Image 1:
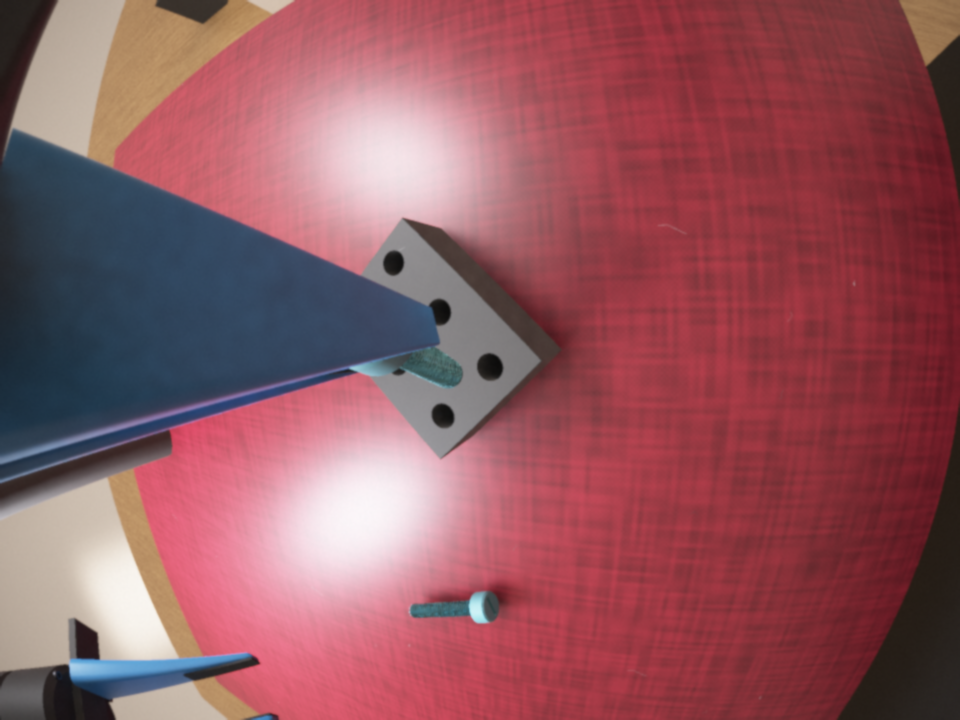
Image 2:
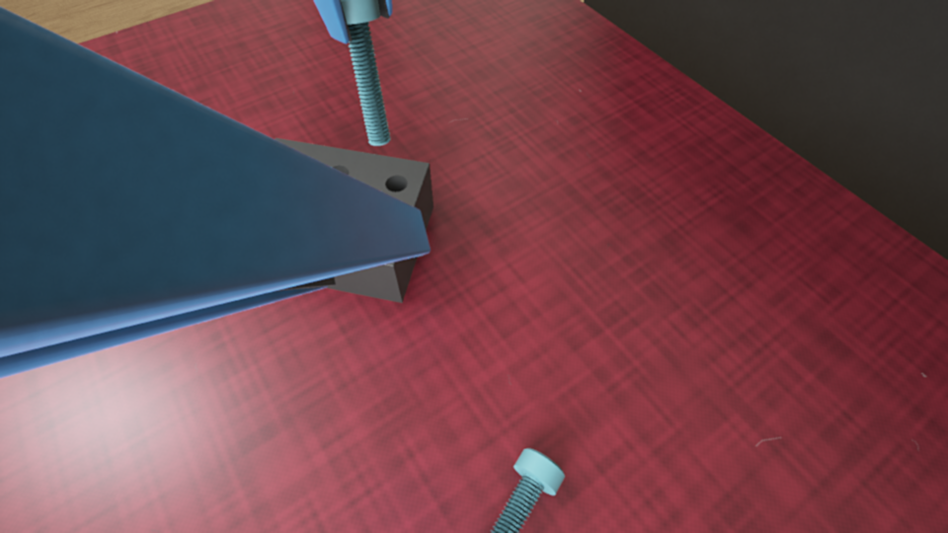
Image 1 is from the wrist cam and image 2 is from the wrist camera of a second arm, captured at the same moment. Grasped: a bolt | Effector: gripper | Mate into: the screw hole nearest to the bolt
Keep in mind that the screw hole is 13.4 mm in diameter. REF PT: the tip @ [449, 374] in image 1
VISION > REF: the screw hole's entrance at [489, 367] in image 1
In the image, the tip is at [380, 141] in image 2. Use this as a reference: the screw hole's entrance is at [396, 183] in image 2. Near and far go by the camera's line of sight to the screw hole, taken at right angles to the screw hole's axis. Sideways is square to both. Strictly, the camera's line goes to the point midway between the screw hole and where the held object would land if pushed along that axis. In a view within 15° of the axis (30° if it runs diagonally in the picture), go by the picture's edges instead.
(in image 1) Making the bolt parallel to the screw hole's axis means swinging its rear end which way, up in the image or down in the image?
down
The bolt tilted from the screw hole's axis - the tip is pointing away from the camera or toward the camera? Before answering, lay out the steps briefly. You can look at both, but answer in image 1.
Tip at [449, 374]
30 mm back along its center line: [420, 358]
If it were straight, that would be at [409, 389]
The difference has a component of 18.4 px toward the camera
At about 2.48 px/mm, that's 18.4 / 2.48 = 7.4 mm
Its rear end leans asin(7.4 / 30) = 14° that way, so its tip points away from the camera
Answer: away
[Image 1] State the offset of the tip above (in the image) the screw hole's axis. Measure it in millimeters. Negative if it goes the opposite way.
3.5
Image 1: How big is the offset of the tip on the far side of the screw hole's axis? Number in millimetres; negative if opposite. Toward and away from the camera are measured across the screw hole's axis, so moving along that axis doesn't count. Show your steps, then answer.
Image 1: tip at [449, 374], screw hole at [489, 367]
Image 2: tip at [380, 141], screw hole at [396, 183]
Let g be the gap along the axis, d the offset away from image 1's camera, and s the offset downward in image 1
s ≈ -3.5 mm
In image 1 it looks 16.0 mm out along the axis: 0.4 g + 0.92 d + 0.02 s = 16.0
In image 2 it looks 23.2 mm out along the axis: 0.67 g - 0.5 d - 0.55 s = 23.2
Solving: g = 33.8 mm, d = 2.8 mm
Answer: 2.8
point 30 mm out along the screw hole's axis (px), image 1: [462, 378]
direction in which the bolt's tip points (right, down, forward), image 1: [0.25, 0.21, 0.94]
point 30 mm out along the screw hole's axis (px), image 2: [389, 146]
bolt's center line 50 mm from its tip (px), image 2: [360, 40]
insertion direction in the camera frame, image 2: [-0.01, 0.52, 0.85]
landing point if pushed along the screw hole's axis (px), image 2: [388, 183]
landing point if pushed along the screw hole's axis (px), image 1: [482, 362]
